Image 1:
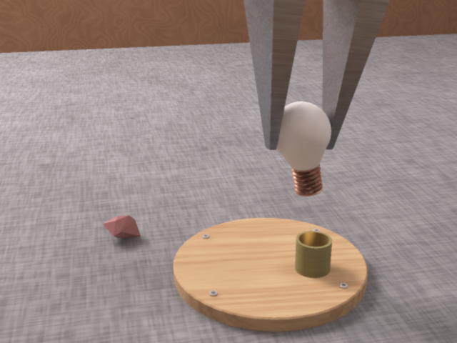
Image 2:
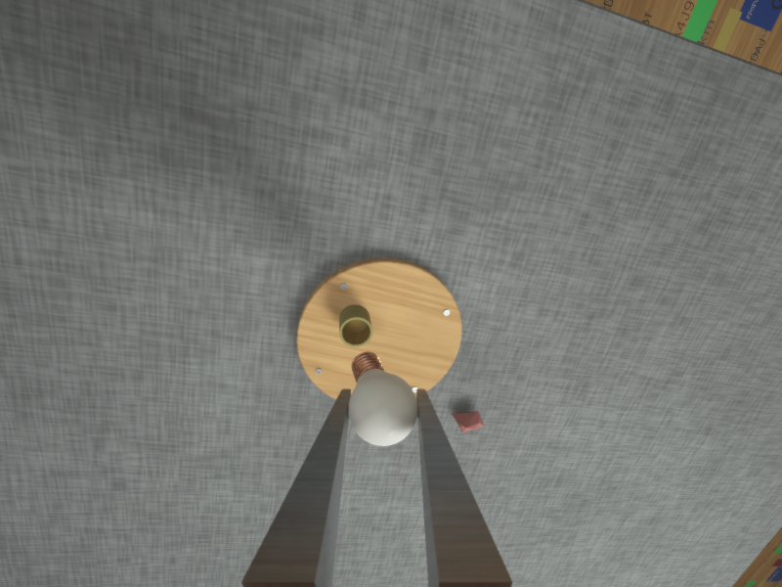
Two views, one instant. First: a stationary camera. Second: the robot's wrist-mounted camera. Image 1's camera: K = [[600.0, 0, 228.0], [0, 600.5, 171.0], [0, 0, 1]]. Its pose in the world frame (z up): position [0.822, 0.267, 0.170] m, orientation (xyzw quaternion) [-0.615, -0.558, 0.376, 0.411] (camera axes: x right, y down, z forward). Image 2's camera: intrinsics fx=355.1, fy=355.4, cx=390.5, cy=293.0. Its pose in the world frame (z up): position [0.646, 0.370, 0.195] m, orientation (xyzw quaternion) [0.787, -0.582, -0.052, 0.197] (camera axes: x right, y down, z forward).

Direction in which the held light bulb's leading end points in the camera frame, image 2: [-0.30, -0.42, 0.86]
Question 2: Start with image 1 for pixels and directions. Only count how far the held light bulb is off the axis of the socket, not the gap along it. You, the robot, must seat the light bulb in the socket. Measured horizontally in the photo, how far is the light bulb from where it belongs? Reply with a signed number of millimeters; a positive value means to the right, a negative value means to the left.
-3.8 mm
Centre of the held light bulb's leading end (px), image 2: [365, 363]
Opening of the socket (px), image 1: [314, 239]
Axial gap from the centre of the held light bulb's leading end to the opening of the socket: 25.9 mm
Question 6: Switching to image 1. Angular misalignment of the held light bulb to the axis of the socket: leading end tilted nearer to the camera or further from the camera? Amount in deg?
2° further
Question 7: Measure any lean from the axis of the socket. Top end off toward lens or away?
toward
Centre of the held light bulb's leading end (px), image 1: [309, 190]
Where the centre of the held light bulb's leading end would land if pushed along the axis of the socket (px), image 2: [361, 336]
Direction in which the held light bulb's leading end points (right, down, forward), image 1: [0.17, 0.91, 0.38]
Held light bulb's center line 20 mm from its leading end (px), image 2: [376, 390]
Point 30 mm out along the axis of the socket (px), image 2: [360, 363]
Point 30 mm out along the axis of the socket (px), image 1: [317, 184]
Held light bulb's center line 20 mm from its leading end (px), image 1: [303, 152]
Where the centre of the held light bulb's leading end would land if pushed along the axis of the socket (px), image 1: [306, 237]
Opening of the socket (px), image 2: [356, 332]
